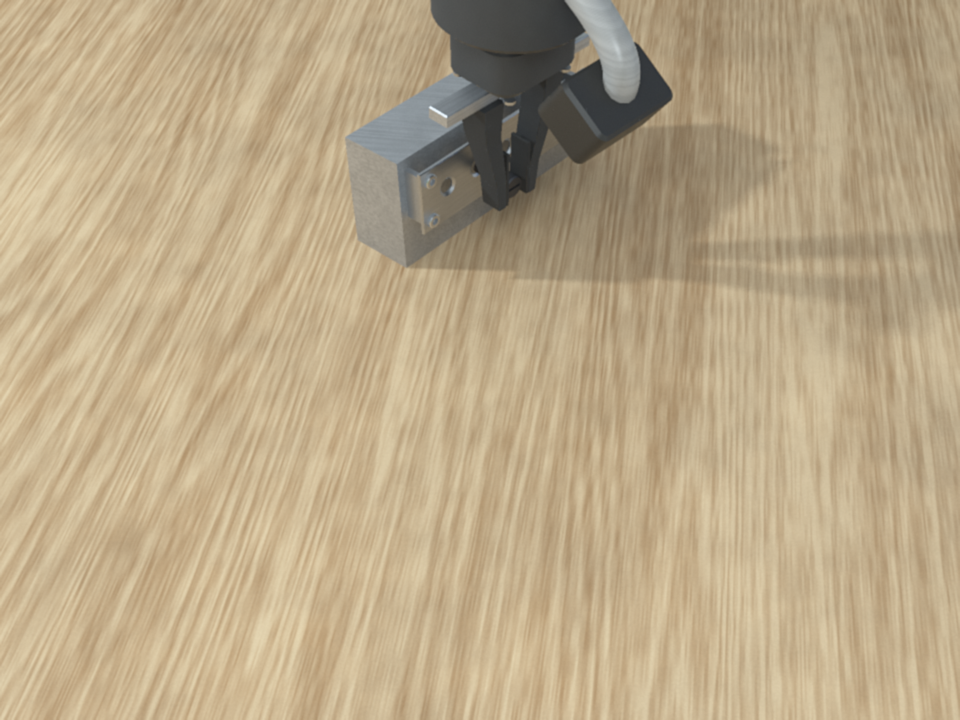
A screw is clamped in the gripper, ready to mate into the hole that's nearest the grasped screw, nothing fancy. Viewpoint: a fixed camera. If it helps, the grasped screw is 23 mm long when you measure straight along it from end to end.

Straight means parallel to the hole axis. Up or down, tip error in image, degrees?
Up 4°
